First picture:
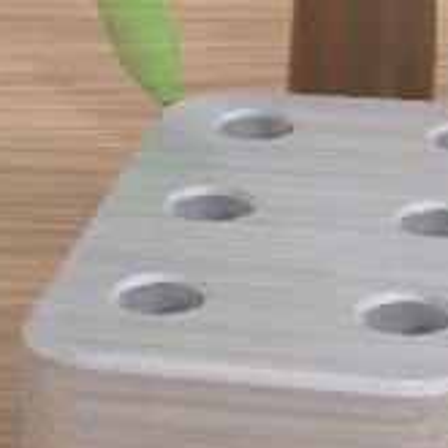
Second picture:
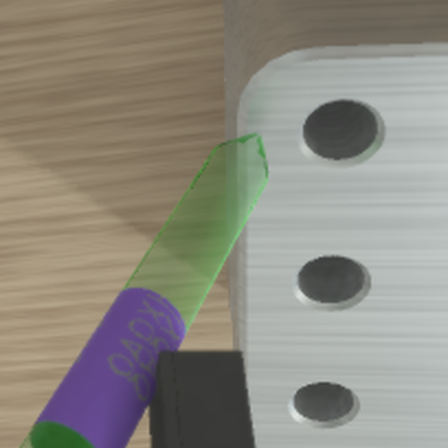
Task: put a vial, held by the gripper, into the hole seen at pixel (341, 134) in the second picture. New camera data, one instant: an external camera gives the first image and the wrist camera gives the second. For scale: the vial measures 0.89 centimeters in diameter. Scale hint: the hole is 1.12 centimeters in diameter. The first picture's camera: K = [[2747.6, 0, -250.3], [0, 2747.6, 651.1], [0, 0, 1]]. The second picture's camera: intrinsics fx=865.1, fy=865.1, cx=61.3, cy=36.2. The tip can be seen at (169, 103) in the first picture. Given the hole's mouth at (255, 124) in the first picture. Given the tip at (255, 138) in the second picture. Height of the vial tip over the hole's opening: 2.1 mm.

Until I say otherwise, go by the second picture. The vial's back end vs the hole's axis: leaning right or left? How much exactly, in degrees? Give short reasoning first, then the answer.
Tip at (255, 138)
50 mm back along its center line: (113, 379)
If it were straight, that would be at (296, 425)
The difference has a component of 171.6 px left
At about 9.38 px/mm, that's 171.6 / 9.38 = 18.3 mm
Its back end leans asin(18.3 / 50) = 21° that way, so its tip points right
So: Left, 21°

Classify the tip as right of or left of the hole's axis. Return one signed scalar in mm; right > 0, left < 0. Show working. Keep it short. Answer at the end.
Tip at (255, 138), hole at (341, 134)
Gap along the axis ≈ 2.1 mm
Pushed straight in, it lands at (254, 131)
Its miss has a component of 83.9 px left
Scale that way ≈ 6.68 px/mm
Offset = 83.9 / 6.68 = 12.6 mm
So: -12.6
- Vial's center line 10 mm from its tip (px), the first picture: (144, 40)
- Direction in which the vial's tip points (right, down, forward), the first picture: [0.41, 0.86, 0.32]
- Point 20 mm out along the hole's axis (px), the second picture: (366, 222)
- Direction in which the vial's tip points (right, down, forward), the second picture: [0.48, -0.43, 0.76]
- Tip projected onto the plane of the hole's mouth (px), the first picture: (168, 116)

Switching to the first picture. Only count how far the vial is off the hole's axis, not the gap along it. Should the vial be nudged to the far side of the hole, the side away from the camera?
No
